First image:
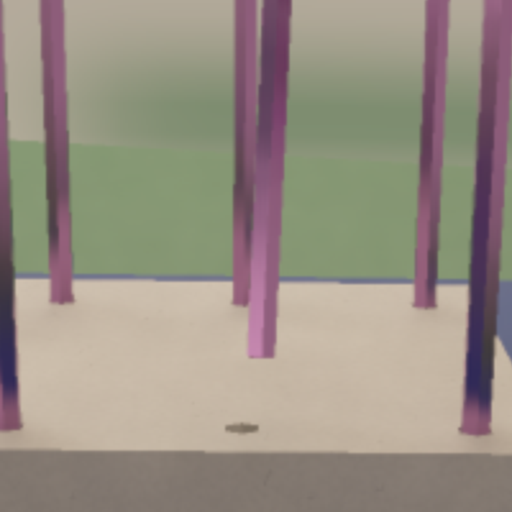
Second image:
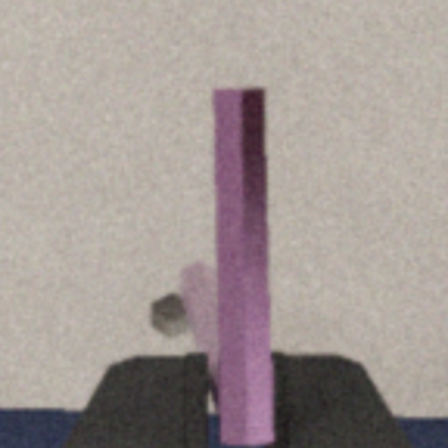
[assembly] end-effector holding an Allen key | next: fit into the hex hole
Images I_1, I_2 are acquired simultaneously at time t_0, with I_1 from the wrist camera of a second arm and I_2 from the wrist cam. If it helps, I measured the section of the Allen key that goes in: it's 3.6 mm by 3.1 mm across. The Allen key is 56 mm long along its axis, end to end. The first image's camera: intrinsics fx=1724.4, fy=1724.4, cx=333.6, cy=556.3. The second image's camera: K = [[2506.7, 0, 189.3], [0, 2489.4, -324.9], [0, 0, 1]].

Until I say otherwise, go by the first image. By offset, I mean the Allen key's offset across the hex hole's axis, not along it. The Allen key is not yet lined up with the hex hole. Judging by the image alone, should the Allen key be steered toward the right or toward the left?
Toward the left
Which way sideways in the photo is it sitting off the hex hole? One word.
right
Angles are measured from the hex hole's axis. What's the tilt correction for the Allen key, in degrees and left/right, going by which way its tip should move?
2.1° right
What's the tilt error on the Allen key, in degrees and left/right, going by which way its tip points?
2.1° left
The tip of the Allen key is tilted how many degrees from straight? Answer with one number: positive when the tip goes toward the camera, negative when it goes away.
+10.2°
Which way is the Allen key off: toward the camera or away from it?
Away from the camera, 5.2 mm.
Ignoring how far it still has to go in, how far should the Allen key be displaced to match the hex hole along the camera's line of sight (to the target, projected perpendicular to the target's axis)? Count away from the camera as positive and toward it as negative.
-5.2 mm
